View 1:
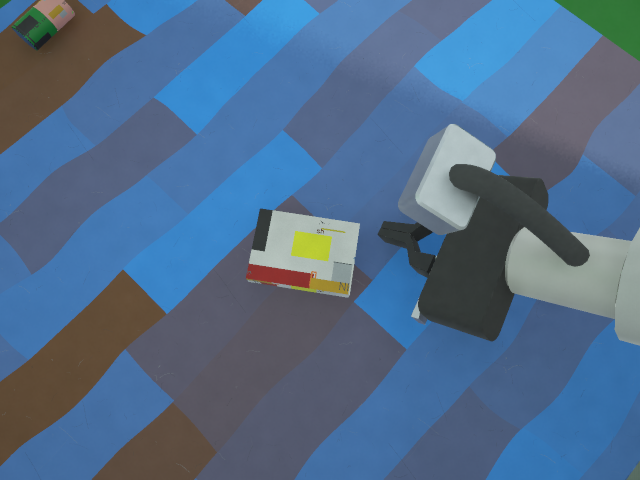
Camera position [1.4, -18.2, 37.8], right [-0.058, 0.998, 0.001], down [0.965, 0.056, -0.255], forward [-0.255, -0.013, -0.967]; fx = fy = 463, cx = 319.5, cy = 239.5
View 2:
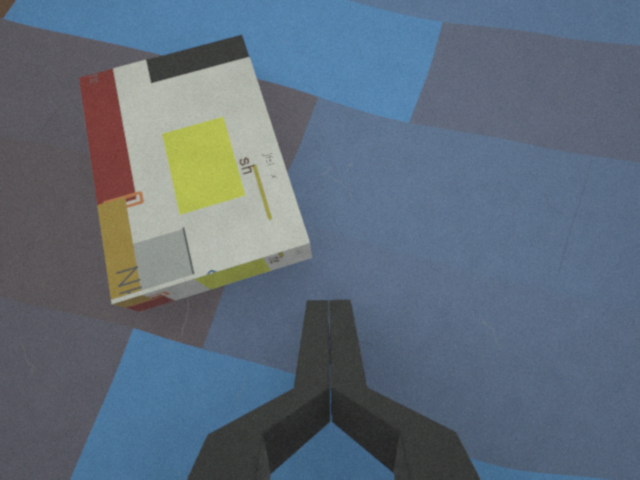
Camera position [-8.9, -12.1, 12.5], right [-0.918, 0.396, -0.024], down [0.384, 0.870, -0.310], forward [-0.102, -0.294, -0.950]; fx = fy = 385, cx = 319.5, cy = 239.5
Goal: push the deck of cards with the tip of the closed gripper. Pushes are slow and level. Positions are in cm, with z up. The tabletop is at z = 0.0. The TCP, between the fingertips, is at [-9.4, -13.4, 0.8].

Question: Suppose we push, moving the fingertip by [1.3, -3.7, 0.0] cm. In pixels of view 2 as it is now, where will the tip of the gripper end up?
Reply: [246, 228]

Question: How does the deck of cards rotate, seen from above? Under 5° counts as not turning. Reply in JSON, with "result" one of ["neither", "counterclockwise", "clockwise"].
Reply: {"result": "neither"}

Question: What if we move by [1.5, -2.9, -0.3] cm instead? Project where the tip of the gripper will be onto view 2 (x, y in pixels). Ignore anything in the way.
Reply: [250, 254]
